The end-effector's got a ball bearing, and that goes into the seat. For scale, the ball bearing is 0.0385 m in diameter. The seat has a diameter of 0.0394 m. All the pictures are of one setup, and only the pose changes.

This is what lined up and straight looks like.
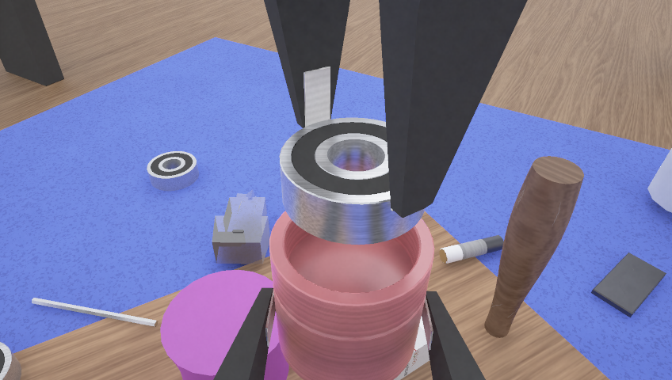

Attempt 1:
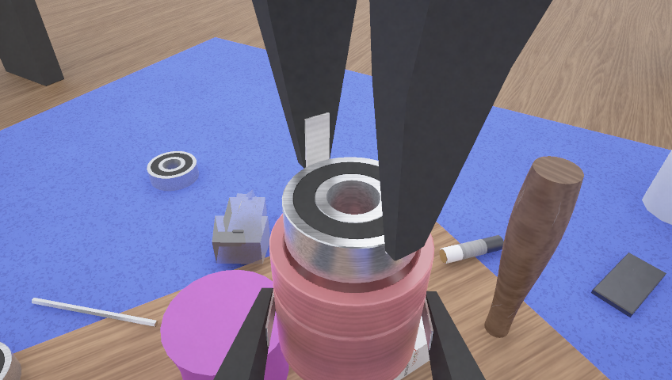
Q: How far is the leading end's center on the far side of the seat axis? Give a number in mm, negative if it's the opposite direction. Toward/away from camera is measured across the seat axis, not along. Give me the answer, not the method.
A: -0.2
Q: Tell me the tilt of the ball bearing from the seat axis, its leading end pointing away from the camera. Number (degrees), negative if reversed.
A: 0
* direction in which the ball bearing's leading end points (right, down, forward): [-0.02, 0.78, 0.62]

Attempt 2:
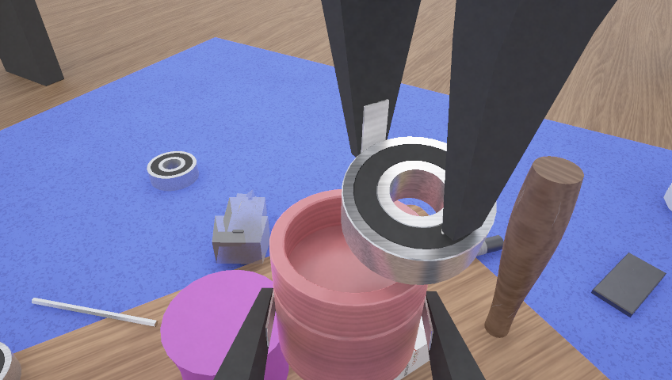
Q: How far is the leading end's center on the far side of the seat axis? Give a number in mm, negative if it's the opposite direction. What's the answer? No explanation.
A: -0.8
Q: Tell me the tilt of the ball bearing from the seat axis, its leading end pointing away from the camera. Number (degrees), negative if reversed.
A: 15
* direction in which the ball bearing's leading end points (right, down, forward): [0.00, 0.60, 0.80]

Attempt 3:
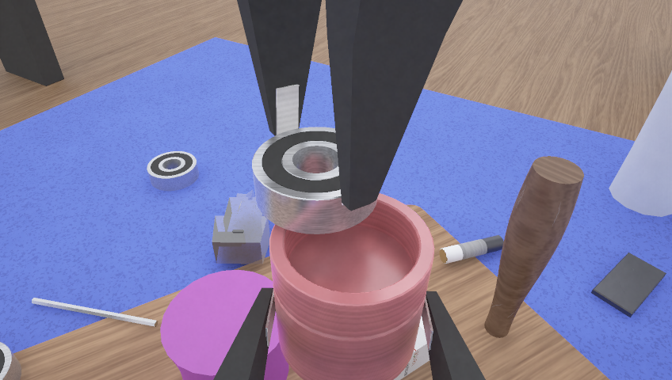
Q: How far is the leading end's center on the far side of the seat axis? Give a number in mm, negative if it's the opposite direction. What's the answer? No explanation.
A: 17.3
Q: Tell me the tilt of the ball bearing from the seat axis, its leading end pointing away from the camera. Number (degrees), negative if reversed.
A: 0
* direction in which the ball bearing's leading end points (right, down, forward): [-0.02, 0.79, 0.62]

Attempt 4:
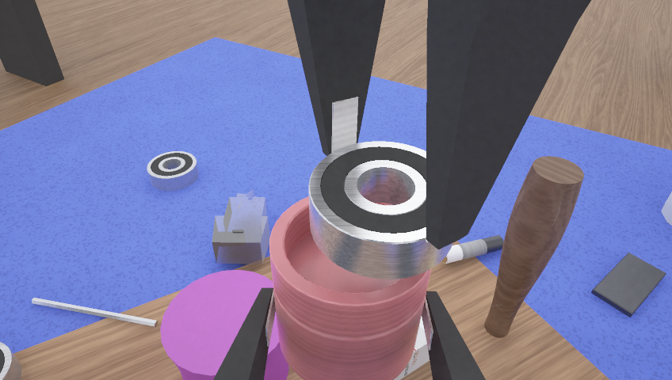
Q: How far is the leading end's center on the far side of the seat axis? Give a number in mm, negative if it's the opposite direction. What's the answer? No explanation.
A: -4.3
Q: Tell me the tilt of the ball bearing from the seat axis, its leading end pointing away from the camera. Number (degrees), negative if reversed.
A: 3
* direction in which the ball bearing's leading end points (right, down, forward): [-0.02, 0.75, 0.66]
